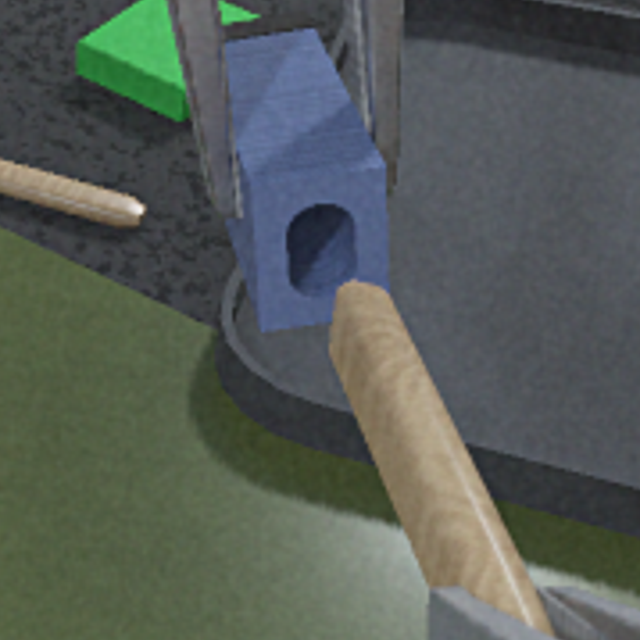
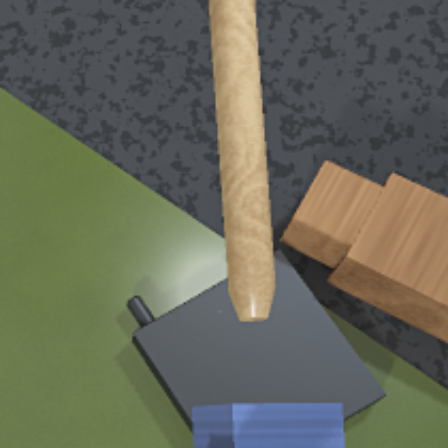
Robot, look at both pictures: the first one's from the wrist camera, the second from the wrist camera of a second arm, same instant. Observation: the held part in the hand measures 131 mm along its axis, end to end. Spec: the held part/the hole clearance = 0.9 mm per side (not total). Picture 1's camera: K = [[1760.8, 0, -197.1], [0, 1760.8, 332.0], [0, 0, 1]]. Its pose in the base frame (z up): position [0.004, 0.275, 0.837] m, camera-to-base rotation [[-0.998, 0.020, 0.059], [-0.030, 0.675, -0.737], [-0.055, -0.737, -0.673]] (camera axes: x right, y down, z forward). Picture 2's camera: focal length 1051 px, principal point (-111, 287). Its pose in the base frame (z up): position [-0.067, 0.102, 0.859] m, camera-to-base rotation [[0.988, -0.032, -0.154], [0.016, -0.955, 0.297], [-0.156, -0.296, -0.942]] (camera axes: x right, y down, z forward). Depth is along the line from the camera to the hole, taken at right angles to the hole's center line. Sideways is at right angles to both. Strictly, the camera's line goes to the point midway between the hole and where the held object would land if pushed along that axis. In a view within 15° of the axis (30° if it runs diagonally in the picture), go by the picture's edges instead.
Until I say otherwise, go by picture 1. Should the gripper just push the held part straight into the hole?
No. Turn the held part 9° counterclockwise, as seen from its back end. Then guide it straight in.
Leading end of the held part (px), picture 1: (350, 306)
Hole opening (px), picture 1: (321, 251)
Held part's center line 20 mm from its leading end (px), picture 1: (402, 420)
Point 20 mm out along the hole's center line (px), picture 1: (364, 355)
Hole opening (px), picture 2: (262, 404)
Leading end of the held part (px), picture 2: (253, 319)
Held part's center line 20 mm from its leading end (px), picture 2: (243, 173)
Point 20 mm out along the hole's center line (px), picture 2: (253, 256)
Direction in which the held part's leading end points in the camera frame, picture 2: [0.03, 0.99, -0.12]
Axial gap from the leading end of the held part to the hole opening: 11 mm
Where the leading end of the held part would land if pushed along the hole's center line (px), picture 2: (258, 404)
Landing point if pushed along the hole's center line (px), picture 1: (326, 249)
